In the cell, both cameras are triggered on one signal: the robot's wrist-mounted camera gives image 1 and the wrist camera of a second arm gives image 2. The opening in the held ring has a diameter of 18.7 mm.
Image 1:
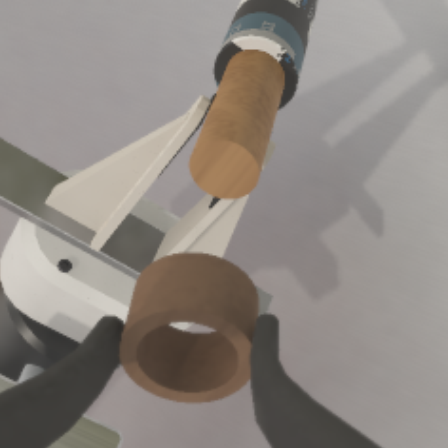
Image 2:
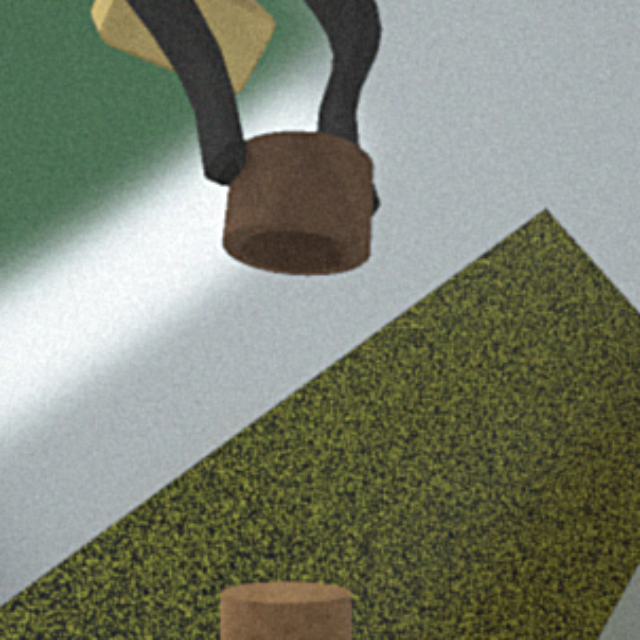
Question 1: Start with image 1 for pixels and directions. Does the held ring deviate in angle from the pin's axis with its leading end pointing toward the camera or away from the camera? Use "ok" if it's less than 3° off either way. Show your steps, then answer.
If it were straight, the held ring would be seen about 47° from end-on
It's seen about 43° from end-on
Its tail end leans 47 - 43 = 4° toward the camera, so its leading end points away from the camera
So: Away
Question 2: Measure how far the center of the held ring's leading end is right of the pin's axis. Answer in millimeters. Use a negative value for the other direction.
+3.1
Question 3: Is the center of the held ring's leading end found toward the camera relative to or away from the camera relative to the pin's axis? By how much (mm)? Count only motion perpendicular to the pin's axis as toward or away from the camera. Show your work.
Image 1: leading end at (196, 299), pin at (224, 170)
Image 2: leading end at (295, 252), pin at (286, 591)
Let g be the gap along the axis, d the offset away from image 1's camera, and s the offset to the right in image 1
s ≈ 3.1 mm
In image 1 it looks 25.9 mm out along the axis: 0.6 g + 0.8 d - 0.01 s = 25.9
In image 2 it looks 50.3 mm out along the axis: 0.99 g - 0.14 d + 0.04 s = 50.3
Solving: g = 50.0 mm, d = -5.1 mm
So: 5.1 mm toward
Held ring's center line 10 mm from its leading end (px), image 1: (191, 335)
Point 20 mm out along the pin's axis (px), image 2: (286, 440)
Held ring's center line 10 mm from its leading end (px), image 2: (299, 197)
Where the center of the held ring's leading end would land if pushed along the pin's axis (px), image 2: (296, 585)
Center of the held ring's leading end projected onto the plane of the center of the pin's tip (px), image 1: (241, 159)
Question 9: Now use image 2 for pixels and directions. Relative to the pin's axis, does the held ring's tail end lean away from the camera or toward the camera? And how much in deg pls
6° away
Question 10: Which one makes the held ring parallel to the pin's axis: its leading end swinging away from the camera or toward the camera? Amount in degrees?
6° away
